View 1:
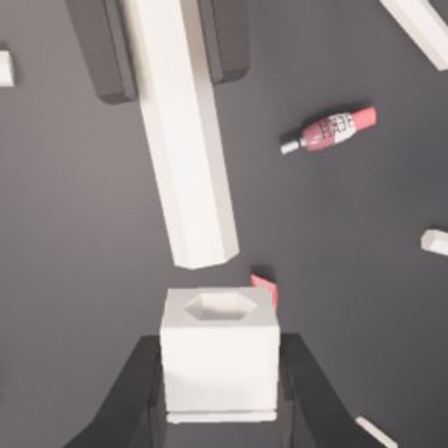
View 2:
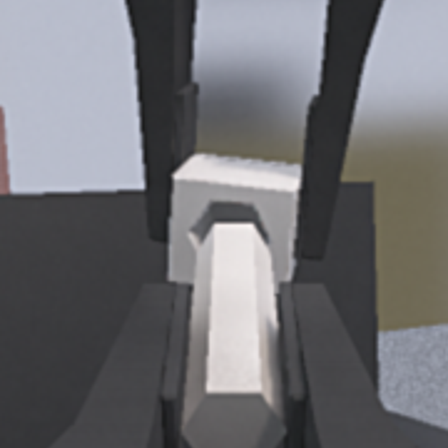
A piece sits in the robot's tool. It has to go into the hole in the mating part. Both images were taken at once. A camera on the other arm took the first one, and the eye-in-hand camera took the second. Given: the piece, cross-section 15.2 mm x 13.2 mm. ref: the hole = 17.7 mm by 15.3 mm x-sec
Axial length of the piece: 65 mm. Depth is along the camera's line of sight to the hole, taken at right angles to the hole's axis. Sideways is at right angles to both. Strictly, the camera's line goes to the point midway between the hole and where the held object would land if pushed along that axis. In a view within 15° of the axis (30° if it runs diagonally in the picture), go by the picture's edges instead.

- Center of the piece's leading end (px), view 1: (207, 258)
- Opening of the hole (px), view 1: (219, 306)
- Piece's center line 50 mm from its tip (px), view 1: (159, 9)
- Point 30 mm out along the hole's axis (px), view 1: (217, 180)
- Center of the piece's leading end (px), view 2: (233, 253)
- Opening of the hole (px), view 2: (230, 237)
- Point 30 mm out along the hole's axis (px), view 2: (205, 281)
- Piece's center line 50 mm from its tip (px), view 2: (233, 378)
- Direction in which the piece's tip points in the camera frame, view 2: [-0.02, -0.47, 0.88]
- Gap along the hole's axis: 12.4 mm
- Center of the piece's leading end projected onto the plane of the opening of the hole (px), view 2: (242, 236)
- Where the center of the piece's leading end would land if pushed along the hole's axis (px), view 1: (208, 307)
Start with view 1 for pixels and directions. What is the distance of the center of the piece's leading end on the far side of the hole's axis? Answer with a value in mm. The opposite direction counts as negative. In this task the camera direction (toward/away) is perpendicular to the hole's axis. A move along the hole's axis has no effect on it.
-0.5
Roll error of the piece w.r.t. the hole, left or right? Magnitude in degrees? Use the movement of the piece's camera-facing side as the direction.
Right, 4°
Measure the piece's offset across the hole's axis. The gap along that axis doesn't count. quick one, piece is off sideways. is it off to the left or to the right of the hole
to the left
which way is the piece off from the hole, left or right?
left
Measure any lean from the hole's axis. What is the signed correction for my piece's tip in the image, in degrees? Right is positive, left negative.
-9°
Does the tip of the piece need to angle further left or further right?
Further left
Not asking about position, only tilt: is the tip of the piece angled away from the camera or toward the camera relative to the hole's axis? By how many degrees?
Toward, 5°
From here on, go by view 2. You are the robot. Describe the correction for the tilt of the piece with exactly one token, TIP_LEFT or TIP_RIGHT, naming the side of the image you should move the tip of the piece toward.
TIP_RIGHT
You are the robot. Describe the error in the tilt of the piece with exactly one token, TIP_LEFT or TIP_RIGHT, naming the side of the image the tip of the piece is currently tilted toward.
TIP_LEFT
